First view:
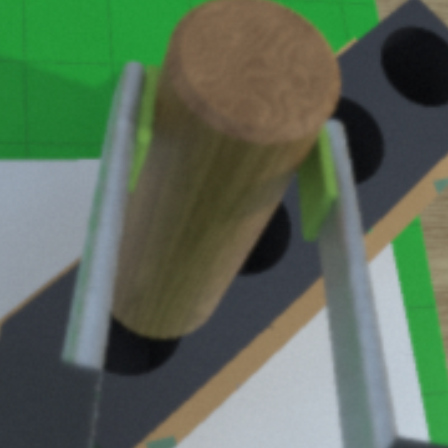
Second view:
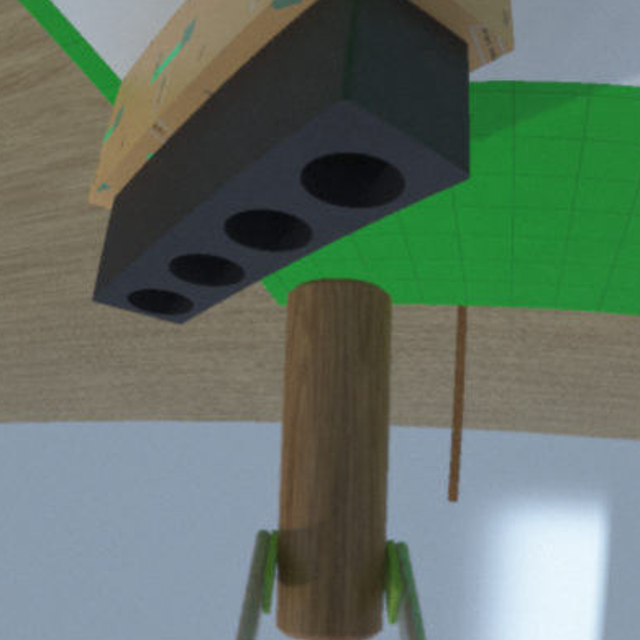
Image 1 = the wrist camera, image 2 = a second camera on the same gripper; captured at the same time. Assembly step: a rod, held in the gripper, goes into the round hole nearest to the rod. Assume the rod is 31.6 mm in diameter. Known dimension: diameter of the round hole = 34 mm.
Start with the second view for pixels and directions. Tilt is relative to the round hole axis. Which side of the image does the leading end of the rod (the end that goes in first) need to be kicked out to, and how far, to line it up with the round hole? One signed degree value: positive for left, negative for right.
-3°
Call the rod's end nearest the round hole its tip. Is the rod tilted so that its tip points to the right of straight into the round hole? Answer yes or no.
no
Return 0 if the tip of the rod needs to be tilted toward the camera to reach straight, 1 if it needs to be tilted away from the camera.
1
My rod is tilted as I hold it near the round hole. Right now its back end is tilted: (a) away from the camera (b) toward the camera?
a
